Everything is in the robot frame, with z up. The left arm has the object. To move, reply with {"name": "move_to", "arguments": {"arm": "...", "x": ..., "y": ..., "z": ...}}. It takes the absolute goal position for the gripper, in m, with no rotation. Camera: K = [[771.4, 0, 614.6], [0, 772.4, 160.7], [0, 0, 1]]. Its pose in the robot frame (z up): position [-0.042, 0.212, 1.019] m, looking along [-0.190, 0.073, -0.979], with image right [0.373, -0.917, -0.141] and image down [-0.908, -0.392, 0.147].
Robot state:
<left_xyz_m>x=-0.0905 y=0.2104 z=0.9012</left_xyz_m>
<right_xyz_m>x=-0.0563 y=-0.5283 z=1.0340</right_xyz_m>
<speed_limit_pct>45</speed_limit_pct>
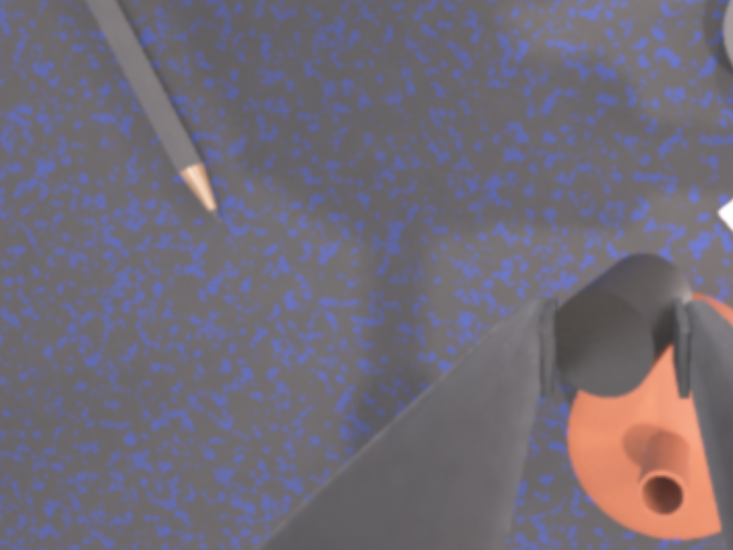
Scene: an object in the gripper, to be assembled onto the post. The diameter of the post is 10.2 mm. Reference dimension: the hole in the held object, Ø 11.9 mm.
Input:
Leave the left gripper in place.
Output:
{"name": "move_to", "arguments": {"arm": "left", "x": -0.0905, "y": 0.2104, "z": 0.9012}}
